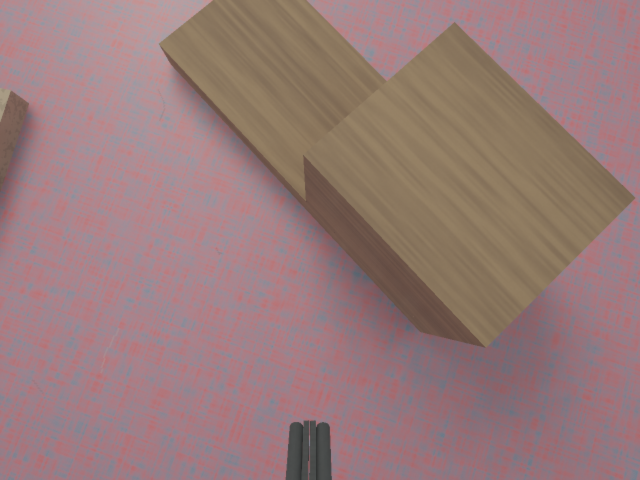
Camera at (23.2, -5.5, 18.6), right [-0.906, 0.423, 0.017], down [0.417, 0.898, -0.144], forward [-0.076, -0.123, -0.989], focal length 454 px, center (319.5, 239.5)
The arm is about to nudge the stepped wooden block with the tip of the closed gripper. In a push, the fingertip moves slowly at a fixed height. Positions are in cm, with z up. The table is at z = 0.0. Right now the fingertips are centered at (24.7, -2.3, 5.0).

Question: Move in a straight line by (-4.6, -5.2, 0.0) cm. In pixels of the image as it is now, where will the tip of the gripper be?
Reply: (373, 204)

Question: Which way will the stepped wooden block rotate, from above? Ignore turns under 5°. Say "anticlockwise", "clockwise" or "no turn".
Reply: no turn

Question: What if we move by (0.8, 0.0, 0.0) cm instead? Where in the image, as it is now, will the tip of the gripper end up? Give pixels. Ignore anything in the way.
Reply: (282, 445)

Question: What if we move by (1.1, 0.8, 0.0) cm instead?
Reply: (285, 479)
